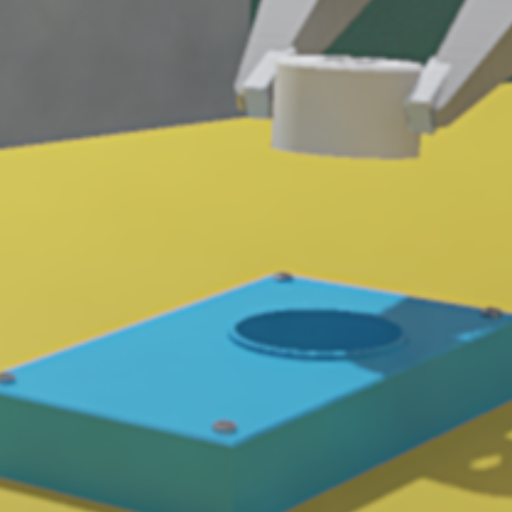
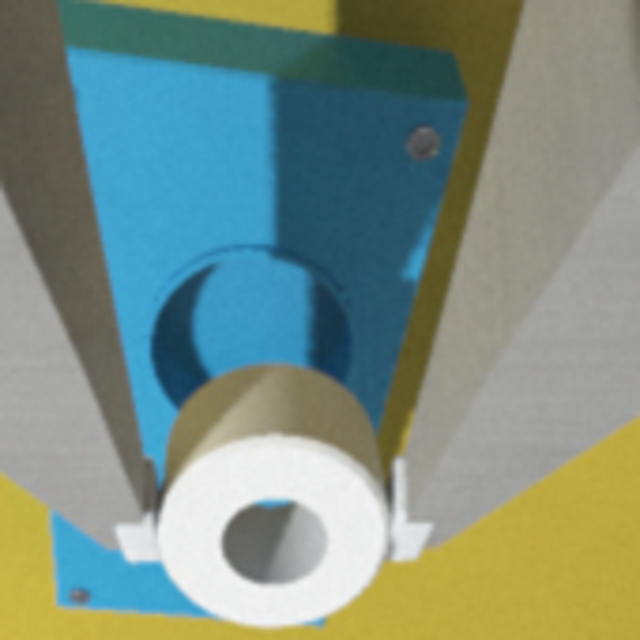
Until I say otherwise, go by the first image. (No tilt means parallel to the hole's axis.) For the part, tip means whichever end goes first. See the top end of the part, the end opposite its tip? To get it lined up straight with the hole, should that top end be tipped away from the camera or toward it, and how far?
Toward the camera, 7 degrees.
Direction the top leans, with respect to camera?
Away from the camera.
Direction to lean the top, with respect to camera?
Toward the camera.
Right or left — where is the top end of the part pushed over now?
It is pushed over to the right.
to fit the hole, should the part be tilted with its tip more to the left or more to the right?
right
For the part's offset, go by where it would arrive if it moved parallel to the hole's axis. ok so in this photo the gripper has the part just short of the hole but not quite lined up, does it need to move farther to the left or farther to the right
farther to the left
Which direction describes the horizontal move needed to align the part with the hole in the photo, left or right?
Left
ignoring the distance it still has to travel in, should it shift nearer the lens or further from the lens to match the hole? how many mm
nearer the lens, 5 mm
